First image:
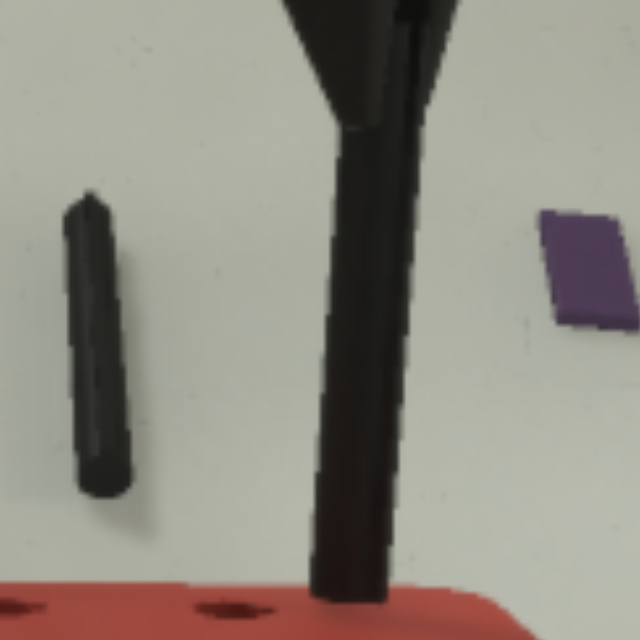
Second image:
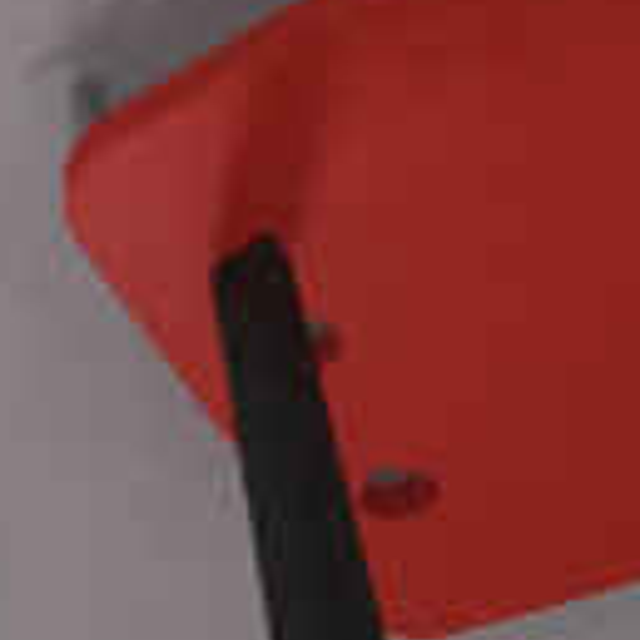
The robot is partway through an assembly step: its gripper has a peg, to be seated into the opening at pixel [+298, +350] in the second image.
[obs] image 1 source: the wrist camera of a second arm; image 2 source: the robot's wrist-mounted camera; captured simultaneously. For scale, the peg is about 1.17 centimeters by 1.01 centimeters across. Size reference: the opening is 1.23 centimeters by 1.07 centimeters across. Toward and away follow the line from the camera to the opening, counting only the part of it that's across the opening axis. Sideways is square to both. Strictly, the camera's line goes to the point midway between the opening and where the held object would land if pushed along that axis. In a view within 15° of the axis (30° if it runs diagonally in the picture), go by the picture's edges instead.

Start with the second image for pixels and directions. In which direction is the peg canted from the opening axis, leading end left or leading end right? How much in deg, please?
0.0°

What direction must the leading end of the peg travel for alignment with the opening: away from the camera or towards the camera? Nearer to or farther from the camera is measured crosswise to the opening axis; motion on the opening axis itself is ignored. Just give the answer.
Away

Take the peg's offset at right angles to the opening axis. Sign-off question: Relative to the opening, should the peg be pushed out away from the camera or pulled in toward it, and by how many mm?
Out away from the camera, 16.0 mm

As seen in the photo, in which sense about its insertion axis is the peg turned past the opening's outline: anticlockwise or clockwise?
clockwise

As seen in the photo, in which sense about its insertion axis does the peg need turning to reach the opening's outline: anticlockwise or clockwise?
anticlockwise
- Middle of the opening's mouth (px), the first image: [230, 609]
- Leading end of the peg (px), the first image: [342, 595]
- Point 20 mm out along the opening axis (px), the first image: [238, 476]
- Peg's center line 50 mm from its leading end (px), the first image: [366, 255]
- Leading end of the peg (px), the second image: [251, 278]
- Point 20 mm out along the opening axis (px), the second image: [323, 453]
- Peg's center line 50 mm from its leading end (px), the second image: [315, 582]
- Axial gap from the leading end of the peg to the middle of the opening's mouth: 2.6 mm
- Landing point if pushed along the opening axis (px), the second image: [249, 266]
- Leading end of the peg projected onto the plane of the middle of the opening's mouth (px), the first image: [341, 611]
